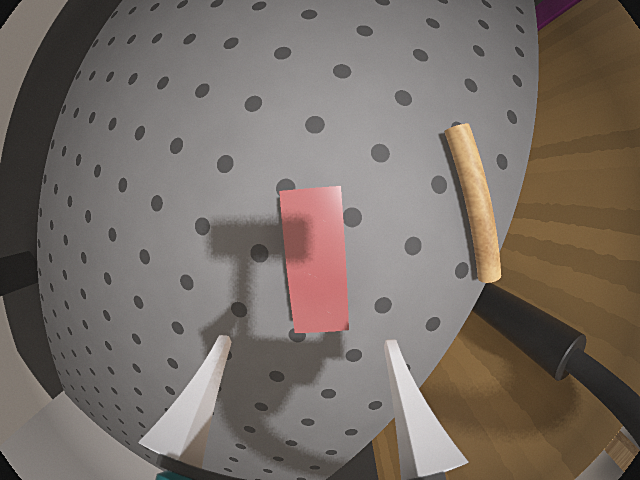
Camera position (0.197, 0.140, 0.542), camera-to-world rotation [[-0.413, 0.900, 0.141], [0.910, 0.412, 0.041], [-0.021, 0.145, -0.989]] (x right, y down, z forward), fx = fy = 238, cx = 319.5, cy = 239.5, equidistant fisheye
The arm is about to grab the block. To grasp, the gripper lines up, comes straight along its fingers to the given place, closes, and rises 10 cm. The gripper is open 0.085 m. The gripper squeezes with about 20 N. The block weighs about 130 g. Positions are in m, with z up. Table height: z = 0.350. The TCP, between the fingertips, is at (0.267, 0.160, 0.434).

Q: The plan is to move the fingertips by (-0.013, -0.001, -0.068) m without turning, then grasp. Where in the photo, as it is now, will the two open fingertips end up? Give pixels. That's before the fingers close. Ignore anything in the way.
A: (264, 281) and (372, 281)

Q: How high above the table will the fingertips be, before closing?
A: 0.016 m

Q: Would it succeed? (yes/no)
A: yes
